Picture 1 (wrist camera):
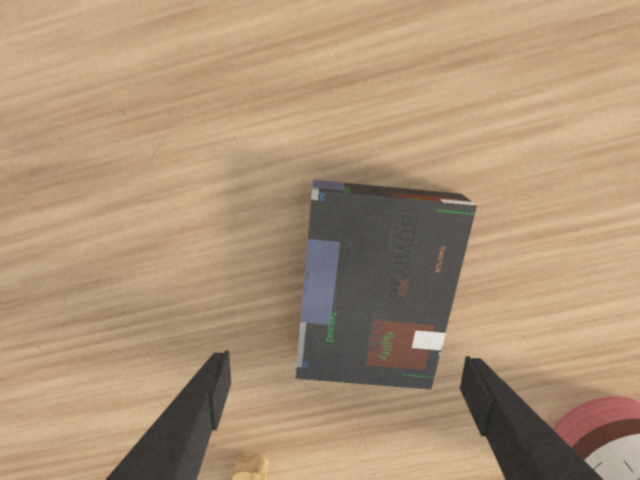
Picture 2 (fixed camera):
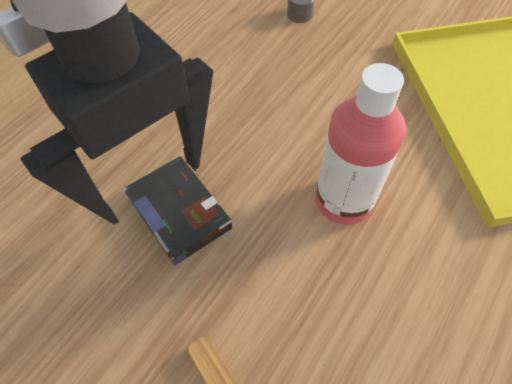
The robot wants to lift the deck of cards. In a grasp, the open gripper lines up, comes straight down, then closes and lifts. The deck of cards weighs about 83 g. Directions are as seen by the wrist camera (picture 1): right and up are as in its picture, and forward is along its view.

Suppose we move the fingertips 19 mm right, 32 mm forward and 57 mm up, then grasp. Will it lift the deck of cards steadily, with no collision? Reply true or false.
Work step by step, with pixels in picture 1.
Open fingertips: (295, 201) and (480, 205)
Their height above the table: 9 mm
Way in: clear.
The fingers overlap it by 9 mm from their tips.
Width at the pads: 64 mm
Once gripped, the pads press on it head-on.
Weight: about 83 g
Center of mass: (375, 289), 41 mm horizontally from the middle of where it's gripped
The pads can hold that.
Answer: true

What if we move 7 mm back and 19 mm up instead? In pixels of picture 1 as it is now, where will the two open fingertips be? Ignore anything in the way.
(225, 312) and (470, 317)

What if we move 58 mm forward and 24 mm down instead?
(258, 378) and (418, 381)

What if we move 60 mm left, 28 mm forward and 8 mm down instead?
(96, 363) and (286, 367)

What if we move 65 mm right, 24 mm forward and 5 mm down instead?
(413, 360) and (608, 364)

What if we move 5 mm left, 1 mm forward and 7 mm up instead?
(217, 345) and (447, 351)
